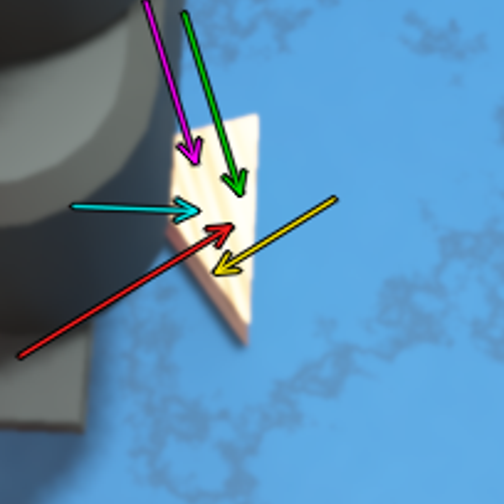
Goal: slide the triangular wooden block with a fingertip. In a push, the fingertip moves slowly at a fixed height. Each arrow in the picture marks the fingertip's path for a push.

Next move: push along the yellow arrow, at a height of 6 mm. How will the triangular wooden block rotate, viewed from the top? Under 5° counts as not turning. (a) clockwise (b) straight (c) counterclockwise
a

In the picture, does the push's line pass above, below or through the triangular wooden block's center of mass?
Below it

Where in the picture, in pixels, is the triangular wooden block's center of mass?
[209, 208]

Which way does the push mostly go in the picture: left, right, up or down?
left
